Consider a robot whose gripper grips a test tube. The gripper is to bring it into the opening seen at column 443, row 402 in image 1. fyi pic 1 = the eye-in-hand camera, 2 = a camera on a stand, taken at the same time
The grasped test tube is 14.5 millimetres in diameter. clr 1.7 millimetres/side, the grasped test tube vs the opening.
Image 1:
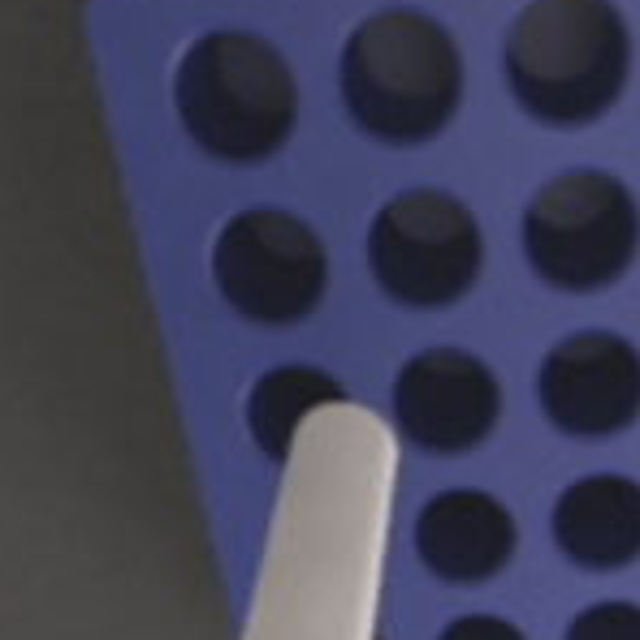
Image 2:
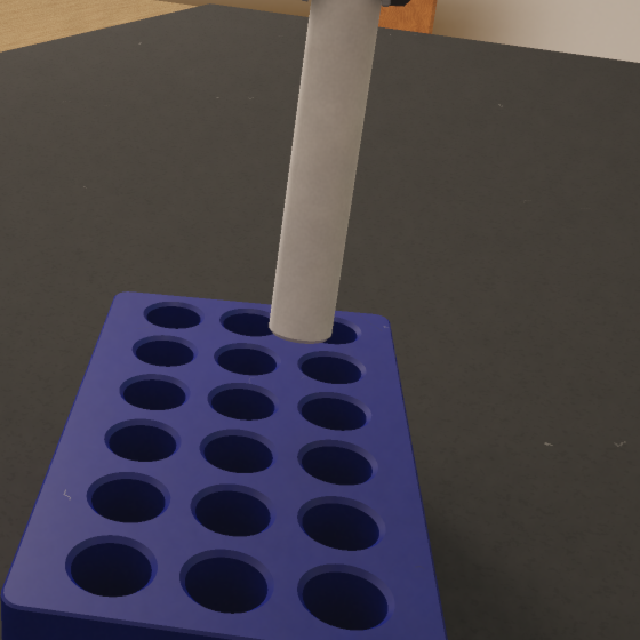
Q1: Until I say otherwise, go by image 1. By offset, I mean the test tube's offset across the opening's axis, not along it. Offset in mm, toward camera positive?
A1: 5 mm
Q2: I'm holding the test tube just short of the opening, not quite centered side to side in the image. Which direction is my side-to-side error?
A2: Leftward.
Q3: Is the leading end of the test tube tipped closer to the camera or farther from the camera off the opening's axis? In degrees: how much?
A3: closer, 8°
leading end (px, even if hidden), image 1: (345, 446)
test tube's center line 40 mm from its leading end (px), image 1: (314, 605)
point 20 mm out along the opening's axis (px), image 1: (438, 445)
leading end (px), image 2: (299, 333)
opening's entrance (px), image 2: (238, 450)
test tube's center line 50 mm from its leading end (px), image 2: (329, 119)
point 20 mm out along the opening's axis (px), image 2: (244, 384)
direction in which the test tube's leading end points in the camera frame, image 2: [-0.07, 0.95, 0.31]
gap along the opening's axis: 40 mm
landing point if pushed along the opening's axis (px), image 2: (282, 475)
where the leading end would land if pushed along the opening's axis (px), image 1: (367, 358)
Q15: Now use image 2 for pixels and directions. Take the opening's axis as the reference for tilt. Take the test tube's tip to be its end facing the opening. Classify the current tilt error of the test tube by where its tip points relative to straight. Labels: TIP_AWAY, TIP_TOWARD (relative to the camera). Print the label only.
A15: TIP_TOWARD
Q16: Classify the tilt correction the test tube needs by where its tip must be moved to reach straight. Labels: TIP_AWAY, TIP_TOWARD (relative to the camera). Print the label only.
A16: TIP_AWAY
